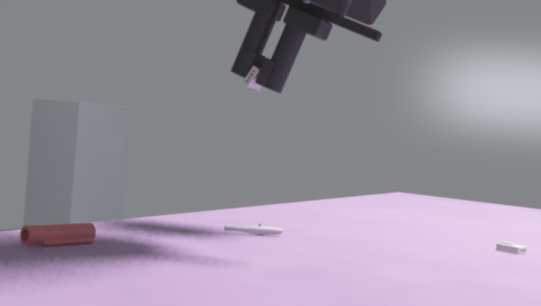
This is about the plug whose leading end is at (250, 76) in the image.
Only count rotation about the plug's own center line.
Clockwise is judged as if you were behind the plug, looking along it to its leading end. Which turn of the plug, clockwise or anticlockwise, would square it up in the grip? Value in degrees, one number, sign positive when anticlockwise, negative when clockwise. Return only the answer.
-10.1
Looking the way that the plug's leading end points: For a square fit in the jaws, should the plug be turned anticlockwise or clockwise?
Clockwise
